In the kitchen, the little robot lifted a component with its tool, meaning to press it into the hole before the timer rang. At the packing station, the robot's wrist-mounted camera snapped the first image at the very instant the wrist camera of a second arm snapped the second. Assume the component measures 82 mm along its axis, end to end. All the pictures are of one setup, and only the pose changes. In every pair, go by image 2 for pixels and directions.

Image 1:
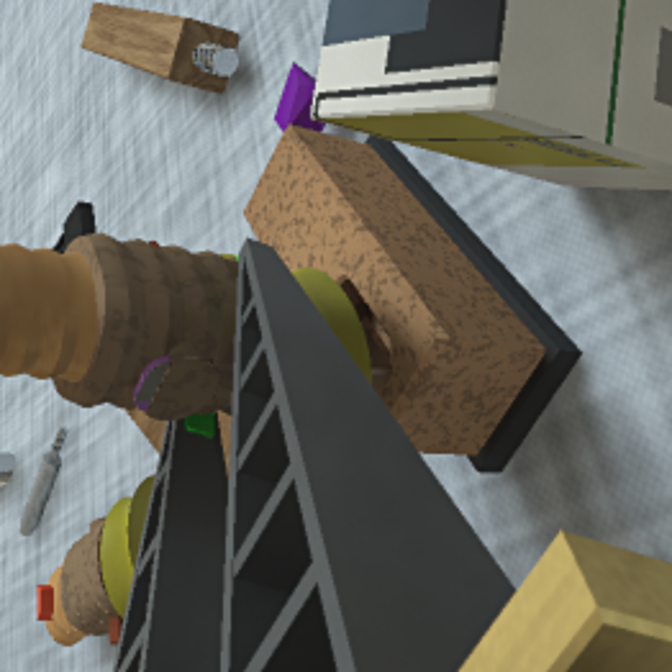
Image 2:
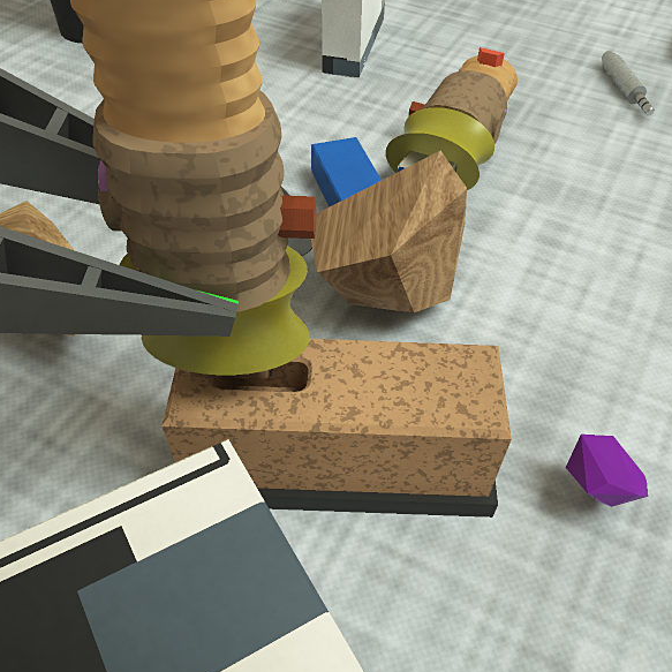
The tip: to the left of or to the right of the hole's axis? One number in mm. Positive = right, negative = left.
-6.1

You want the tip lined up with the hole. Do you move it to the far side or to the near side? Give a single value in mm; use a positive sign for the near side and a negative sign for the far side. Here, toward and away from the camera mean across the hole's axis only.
1.6

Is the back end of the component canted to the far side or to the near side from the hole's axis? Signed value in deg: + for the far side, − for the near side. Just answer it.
0

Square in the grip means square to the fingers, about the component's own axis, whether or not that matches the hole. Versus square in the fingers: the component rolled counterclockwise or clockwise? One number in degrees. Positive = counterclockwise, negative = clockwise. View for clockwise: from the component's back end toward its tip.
0

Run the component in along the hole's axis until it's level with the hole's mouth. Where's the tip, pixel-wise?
(232, 371)

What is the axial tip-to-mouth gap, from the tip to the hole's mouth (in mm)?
1.2 mm

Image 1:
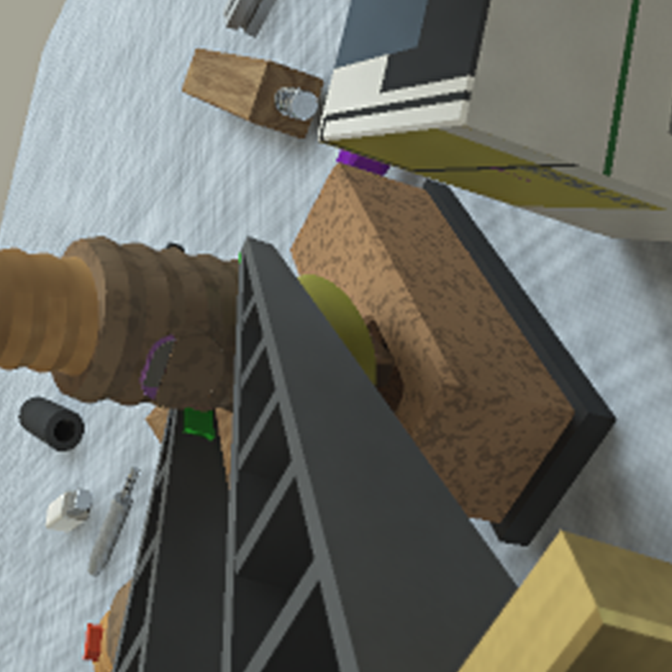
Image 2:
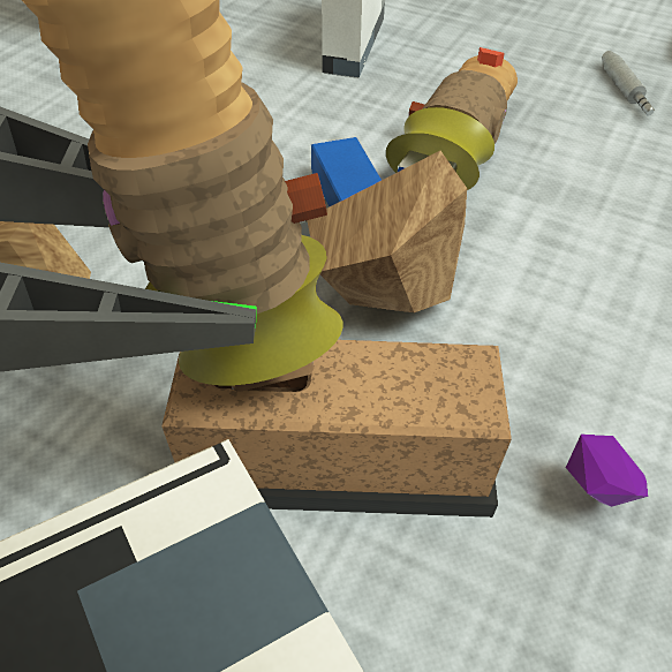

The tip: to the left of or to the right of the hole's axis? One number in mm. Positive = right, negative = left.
2.7

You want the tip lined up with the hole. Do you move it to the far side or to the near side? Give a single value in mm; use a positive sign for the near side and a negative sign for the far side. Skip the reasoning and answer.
-2.1

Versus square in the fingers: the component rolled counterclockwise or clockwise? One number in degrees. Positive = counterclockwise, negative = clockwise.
12

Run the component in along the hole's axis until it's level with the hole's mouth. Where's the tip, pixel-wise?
(273, 378)

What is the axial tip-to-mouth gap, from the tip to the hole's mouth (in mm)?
1.8 mm

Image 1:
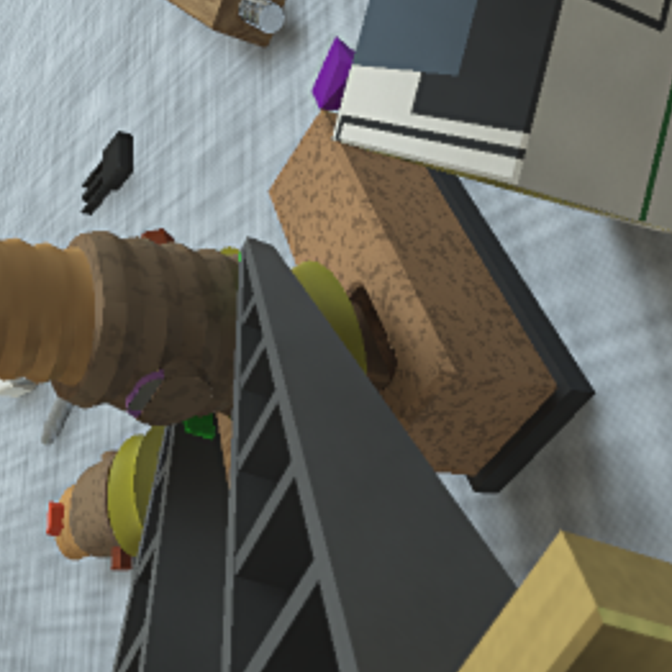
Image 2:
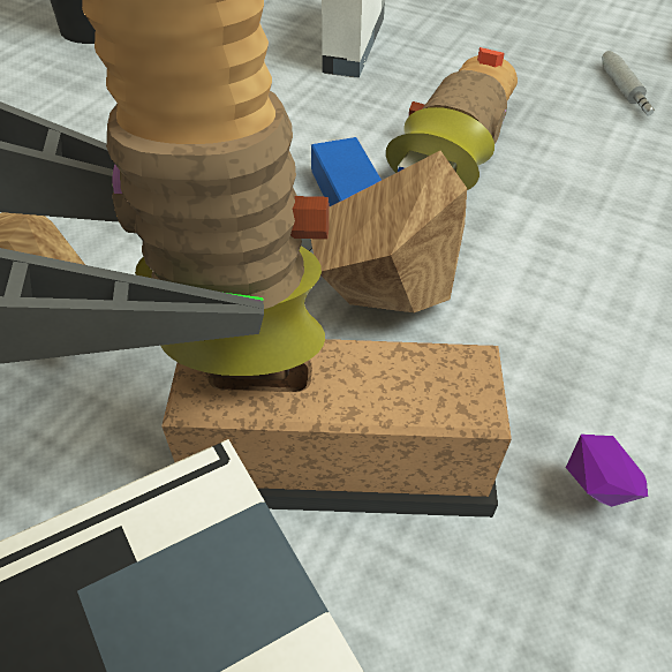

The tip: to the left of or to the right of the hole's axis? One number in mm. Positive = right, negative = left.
-2.5

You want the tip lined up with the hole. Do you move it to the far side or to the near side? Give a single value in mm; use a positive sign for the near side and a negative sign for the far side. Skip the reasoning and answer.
1.0

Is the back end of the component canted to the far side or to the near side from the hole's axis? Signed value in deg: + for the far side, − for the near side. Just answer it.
1

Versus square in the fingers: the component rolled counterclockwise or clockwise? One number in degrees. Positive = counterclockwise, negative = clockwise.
-10

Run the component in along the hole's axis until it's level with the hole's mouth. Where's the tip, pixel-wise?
(249, 370)

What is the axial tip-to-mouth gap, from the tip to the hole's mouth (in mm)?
0.7 mm

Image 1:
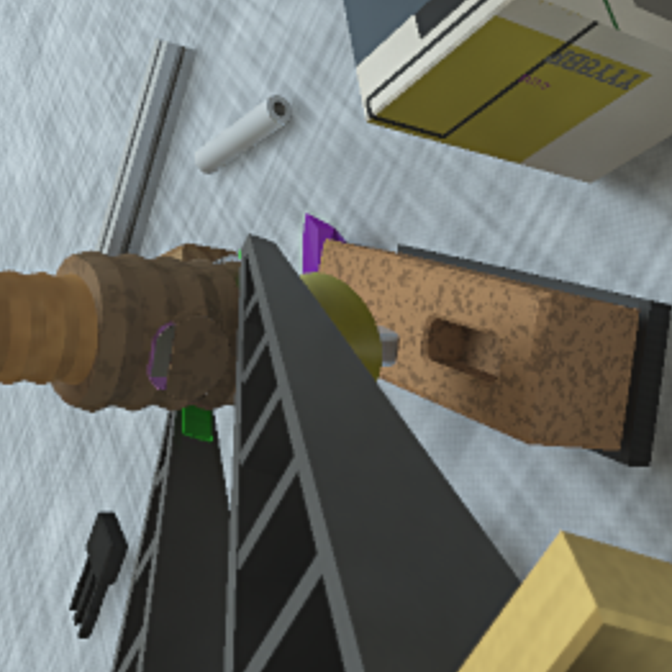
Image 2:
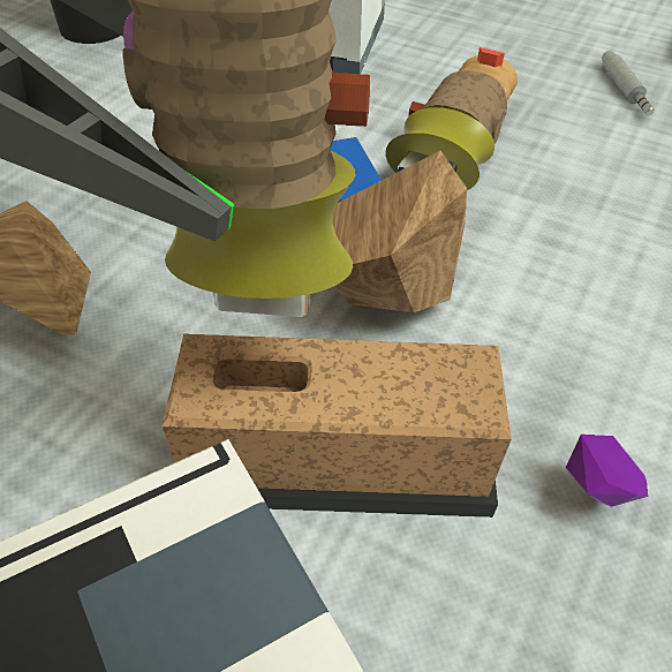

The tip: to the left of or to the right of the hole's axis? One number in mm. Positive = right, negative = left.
2.4

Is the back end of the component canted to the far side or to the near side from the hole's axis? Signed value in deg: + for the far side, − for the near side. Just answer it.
4

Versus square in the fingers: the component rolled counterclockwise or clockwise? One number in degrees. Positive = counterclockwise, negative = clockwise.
25

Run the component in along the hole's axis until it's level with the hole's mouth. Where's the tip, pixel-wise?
(271, 372)

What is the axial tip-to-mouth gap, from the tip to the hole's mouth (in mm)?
20.9 mm

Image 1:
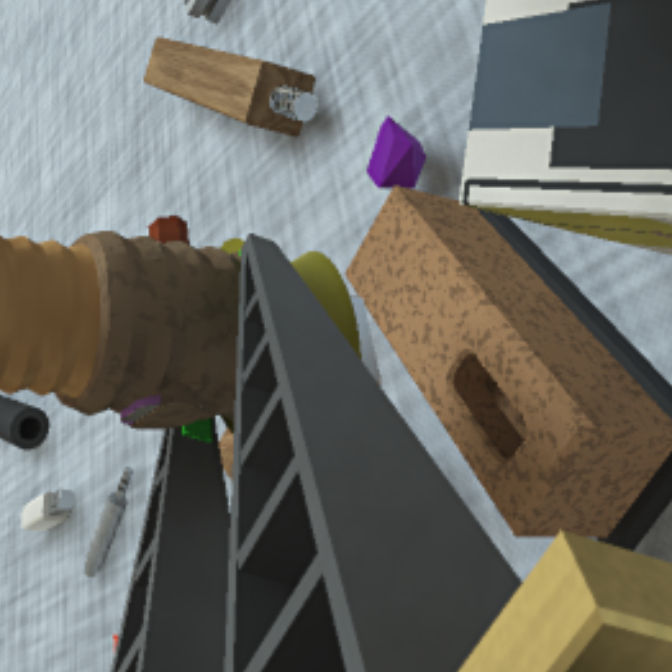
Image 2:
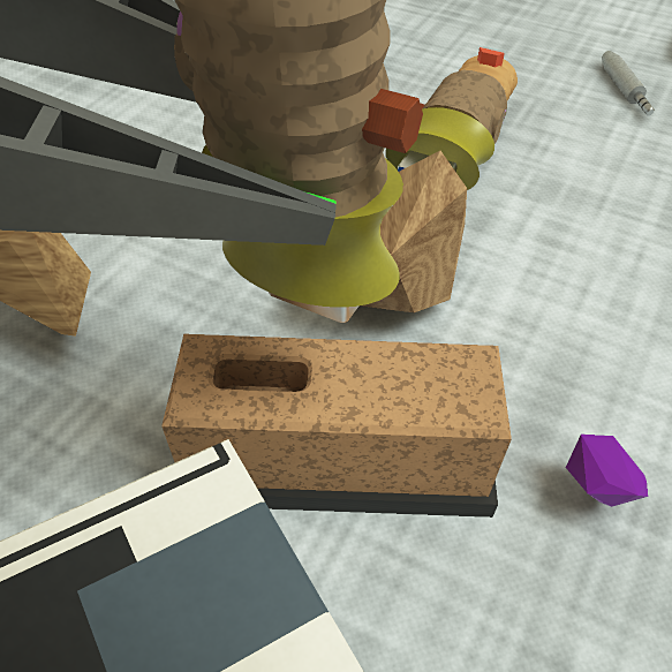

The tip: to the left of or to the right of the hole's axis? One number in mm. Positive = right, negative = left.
12.2

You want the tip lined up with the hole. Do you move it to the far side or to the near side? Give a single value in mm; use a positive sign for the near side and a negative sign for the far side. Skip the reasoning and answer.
-2.2

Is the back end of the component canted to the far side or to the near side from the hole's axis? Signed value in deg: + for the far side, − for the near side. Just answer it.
0

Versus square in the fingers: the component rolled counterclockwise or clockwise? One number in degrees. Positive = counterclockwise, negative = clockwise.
-27

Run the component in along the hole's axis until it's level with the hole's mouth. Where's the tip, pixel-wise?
(315, 376)

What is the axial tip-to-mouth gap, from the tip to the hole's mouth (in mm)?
23.5 mm

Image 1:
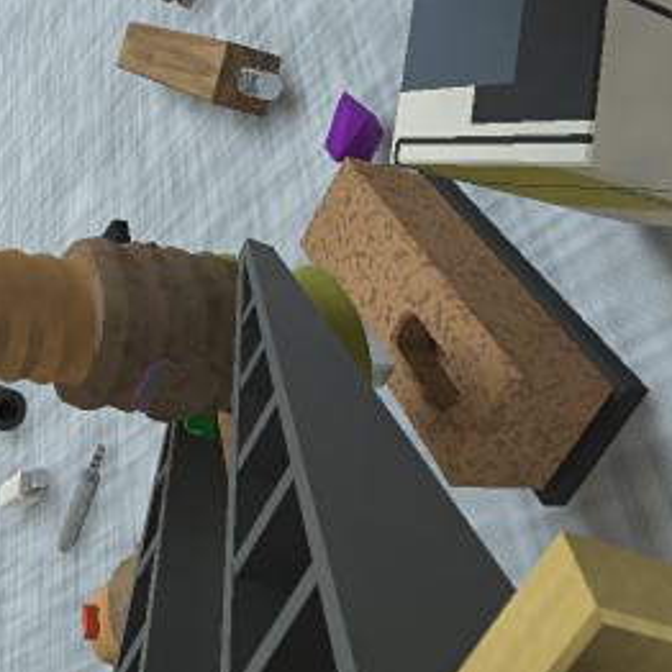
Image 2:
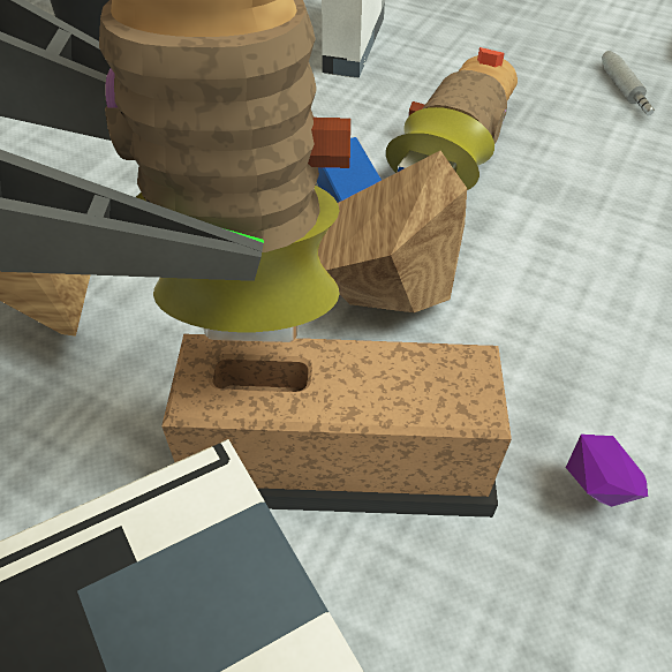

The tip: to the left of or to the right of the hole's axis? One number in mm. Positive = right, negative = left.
-0.5

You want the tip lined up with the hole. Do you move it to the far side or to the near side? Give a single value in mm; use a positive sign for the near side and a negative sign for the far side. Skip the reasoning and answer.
-2.3

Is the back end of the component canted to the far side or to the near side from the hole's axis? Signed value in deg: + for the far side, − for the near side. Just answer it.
1

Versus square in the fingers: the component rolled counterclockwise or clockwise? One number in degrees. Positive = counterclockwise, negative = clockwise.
0

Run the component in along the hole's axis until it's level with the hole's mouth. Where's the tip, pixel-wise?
(259, 380)

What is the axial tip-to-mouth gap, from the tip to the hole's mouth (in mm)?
16.1 mm
